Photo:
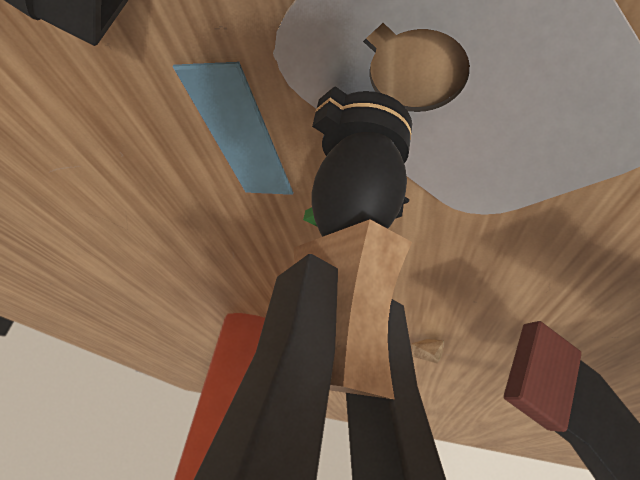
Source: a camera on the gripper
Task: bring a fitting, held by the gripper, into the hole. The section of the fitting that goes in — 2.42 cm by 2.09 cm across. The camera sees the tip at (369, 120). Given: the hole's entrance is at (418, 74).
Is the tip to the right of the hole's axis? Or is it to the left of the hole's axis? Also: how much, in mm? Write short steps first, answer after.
Tip at (369, 120), hole at (418, 74)
Gap along the axis ≈ 2.2 mm
Pushed straight in, it lands at (371, 114)
Its miss has a component of 40.2 px to the left
Scale that way ≈ 4.29 px/mm
Offset = 40.2 / 4.29 = 9.4 mm
Answer: left, 9.4 mm
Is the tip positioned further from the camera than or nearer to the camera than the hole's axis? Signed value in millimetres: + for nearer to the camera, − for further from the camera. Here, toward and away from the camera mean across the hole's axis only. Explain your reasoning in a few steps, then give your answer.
Tip at (369, 120), hole at (418, 74)
Gap along the axis ≈ 2.2 mm
Pushed straight in, it lands at (371, 114)
Its miss has a component of 44.2 px further from the camera
Scale that way ≈ 3.4 px/mm
Offset = 44.2 / 3.4 = 13.0 mm
Answer: -13.0
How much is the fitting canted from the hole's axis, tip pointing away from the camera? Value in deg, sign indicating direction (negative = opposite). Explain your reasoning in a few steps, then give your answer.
Tip at (369, 120)
30 mm back along its center line: (350, 228)
If it were straight, that would be at (351, 222)
The difference has a component of 6.6 px further from the camera
At about 2.35 px/mm, that's 6.6 / 2.35 = 2.8 mm
Its rear end leans asin(2.8 / 30) = 5° that way, so its tip points nearer to the camera
Answer: -5
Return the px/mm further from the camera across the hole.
3.9
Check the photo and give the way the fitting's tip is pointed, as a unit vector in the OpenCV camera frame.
[0.19, -0.91, 0.38]
